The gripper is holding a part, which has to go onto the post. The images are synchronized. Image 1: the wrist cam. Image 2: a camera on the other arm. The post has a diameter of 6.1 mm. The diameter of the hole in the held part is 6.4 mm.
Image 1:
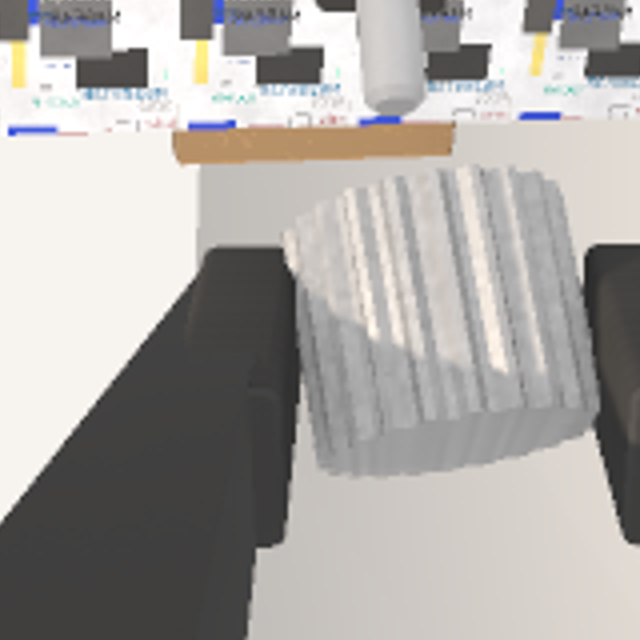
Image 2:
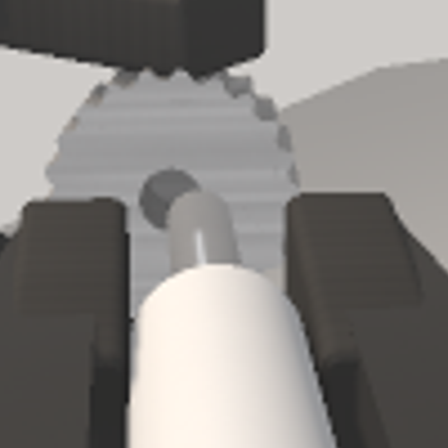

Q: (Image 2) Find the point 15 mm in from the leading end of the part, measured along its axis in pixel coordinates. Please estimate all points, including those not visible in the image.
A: [176, 178]

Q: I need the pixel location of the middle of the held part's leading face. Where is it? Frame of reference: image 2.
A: [170, 200]

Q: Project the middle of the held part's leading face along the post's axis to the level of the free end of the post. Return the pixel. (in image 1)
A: [410, 94]

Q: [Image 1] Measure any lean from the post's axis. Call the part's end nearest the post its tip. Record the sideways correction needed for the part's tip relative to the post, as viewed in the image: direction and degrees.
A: Right, 5°

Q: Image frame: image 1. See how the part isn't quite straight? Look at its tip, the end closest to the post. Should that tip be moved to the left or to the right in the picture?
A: Right

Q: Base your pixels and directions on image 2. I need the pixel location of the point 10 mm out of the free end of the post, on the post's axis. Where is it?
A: [195, 192]

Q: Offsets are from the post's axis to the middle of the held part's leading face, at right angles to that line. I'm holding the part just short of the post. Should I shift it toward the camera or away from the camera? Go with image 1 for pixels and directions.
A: I should shift it away from the camera.

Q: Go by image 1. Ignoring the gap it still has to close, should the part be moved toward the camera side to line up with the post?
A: No

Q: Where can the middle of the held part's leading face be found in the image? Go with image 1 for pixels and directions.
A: [421, 220]

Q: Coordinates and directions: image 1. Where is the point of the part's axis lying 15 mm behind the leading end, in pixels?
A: [449, 377]

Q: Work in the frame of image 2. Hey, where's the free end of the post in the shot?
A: [199, 218]

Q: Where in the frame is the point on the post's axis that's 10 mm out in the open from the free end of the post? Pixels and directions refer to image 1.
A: [404, 204]

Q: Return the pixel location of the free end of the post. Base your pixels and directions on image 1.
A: [396, 107]

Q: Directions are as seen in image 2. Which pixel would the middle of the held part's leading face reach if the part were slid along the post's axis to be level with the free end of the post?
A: [173, 233]

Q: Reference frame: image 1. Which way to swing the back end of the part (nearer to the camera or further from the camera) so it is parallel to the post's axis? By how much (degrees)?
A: 4° nearer

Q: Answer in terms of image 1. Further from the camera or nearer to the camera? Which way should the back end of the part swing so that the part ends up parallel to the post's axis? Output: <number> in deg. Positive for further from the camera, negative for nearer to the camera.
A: -4
